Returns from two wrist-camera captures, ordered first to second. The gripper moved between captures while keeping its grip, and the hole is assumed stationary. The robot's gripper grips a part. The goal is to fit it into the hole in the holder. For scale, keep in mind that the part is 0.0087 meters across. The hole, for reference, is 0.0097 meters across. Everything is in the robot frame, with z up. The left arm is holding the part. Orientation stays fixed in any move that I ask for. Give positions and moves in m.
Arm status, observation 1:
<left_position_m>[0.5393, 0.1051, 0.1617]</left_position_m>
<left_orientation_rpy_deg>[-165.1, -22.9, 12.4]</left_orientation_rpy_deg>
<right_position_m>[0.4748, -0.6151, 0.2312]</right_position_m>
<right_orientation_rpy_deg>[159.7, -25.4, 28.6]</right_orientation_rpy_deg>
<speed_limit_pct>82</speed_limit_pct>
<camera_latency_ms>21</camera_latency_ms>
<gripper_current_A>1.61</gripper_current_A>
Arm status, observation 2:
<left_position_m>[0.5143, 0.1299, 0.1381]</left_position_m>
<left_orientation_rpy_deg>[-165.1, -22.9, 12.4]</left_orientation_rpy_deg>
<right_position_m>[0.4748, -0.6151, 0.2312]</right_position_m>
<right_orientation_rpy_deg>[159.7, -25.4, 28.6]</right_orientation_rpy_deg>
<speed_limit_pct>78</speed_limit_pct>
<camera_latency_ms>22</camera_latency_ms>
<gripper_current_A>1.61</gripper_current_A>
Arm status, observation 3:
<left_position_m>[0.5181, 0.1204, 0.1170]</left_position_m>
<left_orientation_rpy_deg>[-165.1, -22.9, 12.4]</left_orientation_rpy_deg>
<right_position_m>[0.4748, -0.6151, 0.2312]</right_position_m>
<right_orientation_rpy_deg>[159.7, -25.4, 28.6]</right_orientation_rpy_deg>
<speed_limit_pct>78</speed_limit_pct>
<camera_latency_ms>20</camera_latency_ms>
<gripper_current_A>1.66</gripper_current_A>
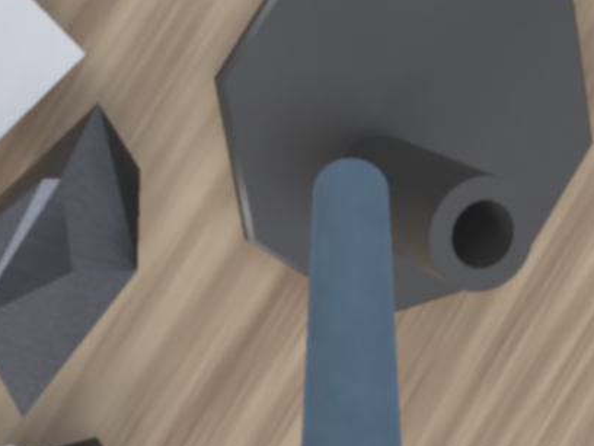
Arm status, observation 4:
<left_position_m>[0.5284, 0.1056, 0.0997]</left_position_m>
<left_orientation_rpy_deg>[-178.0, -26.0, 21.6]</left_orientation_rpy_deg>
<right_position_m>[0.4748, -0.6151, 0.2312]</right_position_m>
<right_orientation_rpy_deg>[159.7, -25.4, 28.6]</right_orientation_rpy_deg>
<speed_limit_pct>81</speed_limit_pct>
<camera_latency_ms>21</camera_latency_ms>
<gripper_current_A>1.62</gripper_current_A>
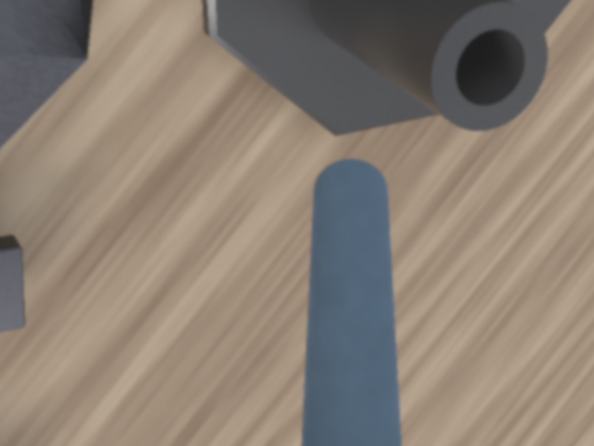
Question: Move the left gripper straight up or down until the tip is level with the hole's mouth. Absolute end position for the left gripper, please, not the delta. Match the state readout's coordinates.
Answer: [0.5284, 0.1056, 0.0976]

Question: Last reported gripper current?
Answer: 1.62 A
